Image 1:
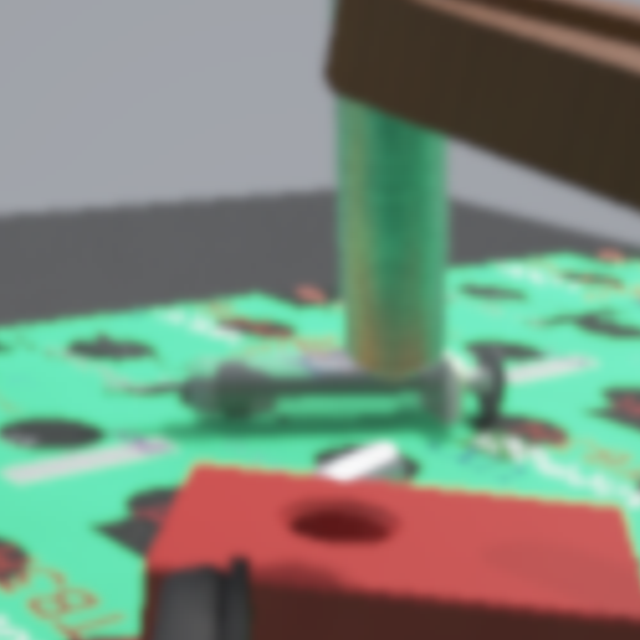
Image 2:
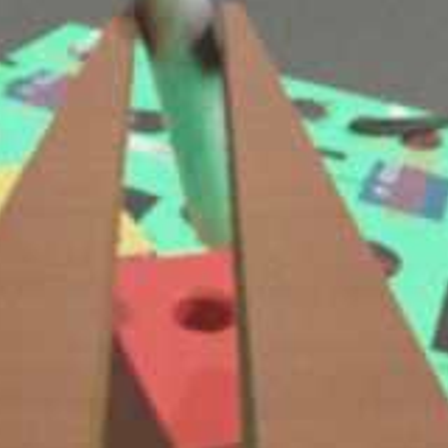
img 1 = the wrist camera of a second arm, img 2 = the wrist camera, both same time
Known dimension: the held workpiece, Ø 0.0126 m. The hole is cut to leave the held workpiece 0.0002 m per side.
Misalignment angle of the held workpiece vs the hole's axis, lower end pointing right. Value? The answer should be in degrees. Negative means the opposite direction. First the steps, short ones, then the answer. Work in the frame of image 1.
Lower end at (395, 358)
20 mm back along its center line: (392, 213)
If it were straight, that would be at (410, 195)
The difference has a component of 16.6 px left
At about 8.59 px/mm, that's 16.6 / 8.59 = 1.9 mm
Its top leans asin(1.9 / 20) = 5° that way, so its lower end points right
Final answer: 5
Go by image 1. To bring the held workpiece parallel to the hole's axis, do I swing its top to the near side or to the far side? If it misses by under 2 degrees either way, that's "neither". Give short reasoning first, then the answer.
If it were straight, the held workpiece would be seen about 74° from end-on
It's seen about 56° from end-on
Its top leans 74 - 56 = 18° to the near side, so its lower end points to the far side
Final answer: Far side
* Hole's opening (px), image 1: (340, 520)
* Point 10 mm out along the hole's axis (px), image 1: (346, 444)
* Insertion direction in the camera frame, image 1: [-0.07, 0.96, 0.26]
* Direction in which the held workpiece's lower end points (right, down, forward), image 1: [0.05, 0.84, 0.55]
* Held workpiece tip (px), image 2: (228, 237)
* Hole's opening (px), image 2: (202, 309)
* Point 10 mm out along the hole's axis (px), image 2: (209, 270)
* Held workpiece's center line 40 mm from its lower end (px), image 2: (181, 49)
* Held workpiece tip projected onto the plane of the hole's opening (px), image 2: (214, 323)
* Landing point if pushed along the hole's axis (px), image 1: (380, 523)
